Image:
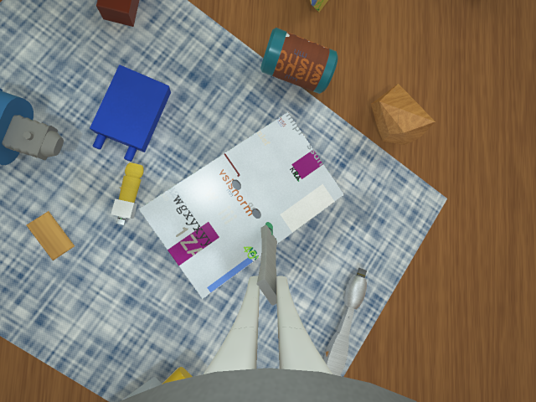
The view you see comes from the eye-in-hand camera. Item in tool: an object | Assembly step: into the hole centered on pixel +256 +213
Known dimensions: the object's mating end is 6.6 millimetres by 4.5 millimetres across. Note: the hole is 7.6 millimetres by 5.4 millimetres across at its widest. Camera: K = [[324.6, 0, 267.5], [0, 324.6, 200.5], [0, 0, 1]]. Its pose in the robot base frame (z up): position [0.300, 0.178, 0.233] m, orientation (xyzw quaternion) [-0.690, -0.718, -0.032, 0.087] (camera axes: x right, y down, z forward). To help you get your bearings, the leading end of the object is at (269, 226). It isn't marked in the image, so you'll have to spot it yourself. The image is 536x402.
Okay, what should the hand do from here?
Tilt the object's back end 9° right and 22° up in the image, pivoting on its tip. Twist it 2° counterclockwise, as seen from its back end. Move the object 0.008 m left and 0.008 m up in the image. Then slide it straight in.
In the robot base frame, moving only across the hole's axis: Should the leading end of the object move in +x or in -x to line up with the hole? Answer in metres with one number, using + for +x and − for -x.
-0.008
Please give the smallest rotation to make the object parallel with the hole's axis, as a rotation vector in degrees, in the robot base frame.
[-9, -23, 0]
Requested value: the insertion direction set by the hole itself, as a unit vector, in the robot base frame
[0.00, 0.00, -1.00]
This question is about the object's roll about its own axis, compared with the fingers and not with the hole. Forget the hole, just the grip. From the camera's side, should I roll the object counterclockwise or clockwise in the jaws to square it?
clockwise
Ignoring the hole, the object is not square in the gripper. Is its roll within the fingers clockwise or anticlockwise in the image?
Anticlockwise
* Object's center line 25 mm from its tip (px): (268, 242)
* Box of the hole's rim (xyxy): [251, 208, 261, 218]
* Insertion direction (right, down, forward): [-0.17, 0.07, 0.98]
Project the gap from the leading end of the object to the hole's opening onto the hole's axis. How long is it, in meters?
Unclear from nearly end-on: probably 0.000 to 0.013 m. A look from the side would settle it.
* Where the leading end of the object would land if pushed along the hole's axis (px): (268, 226)
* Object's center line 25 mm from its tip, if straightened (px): (276, 226)
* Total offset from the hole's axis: 0.012 m
